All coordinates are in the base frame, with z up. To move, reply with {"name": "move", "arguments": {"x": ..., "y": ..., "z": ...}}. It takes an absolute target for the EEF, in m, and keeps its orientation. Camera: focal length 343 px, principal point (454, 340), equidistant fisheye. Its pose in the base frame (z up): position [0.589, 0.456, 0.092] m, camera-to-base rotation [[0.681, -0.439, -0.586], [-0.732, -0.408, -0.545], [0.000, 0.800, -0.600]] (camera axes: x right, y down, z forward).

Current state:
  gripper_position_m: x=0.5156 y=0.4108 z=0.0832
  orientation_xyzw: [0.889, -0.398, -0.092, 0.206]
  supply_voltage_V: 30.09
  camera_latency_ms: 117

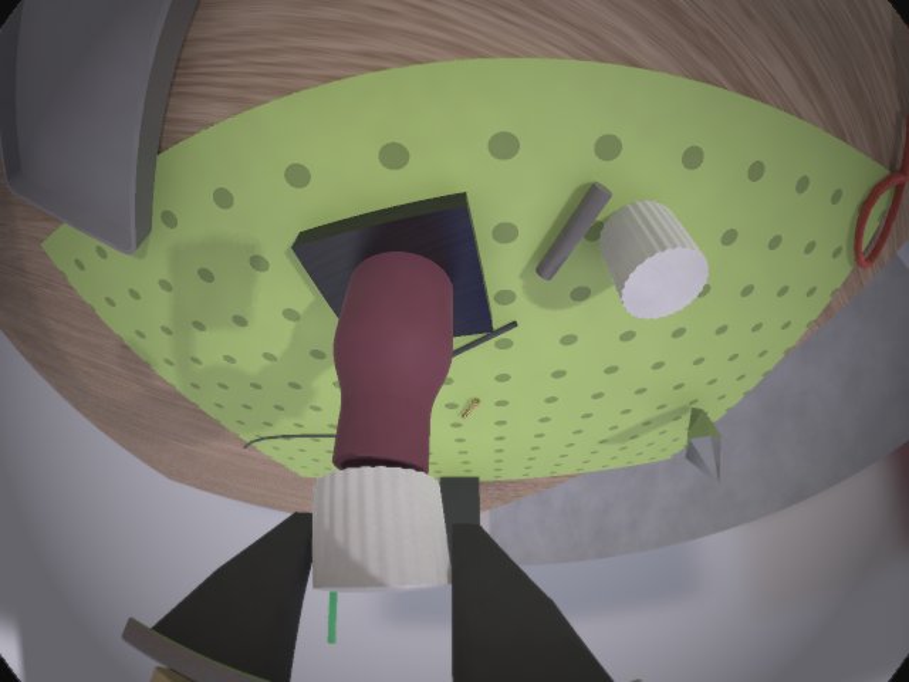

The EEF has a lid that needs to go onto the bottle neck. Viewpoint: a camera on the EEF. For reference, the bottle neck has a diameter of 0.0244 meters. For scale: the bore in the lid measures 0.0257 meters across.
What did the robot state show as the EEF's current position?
x=0.5156 y=0.4108 z=0.0832

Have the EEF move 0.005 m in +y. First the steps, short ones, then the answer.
Now at x=0.5156 y=0.4108 z=0.0832
Move by x=0.0000 y=0.0050 z=0.0000
x: 0.5156 + 0.0000 = 0.5156
y: 0.4108 + 0.0050 = 0.4158
z: 0.0832 + 0.0000 = 0.0832
Answer: {"name": "move", "arguments": {"x": 0.5156, "y": 0.4158, "z": 0.0832}}
